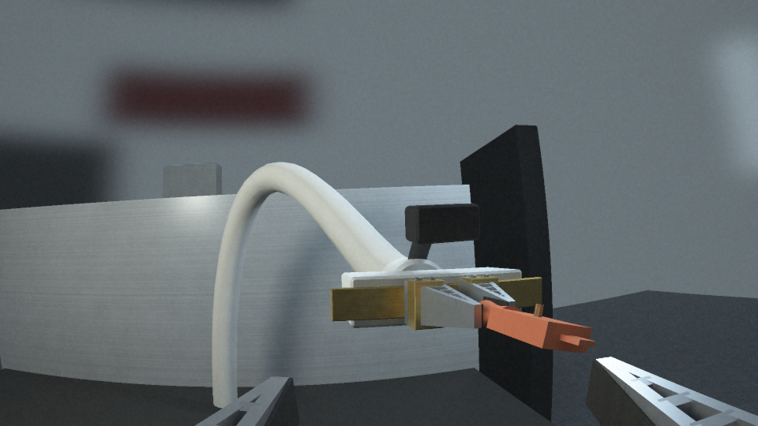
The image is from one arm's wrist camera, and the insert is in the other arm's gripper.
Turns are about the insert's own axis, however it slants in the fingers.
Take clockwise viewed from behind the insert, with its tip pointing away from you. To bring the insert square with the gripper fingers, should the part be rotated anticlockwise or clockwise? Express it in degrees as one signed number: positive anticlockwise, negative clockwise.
-14
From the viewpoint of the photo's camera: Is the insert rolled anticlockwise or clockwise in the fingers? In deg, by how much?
clockwise, 14°
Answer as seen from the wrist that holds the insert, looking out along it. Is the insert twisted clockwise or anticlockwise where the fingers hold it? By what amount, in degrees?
anticlockwise, 14°
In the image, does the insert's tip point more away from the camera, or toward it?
toward
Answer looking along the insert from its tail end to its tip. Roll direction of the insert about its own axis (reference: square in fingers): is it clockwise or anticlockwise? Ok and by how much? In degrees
anticlockwise, 14°
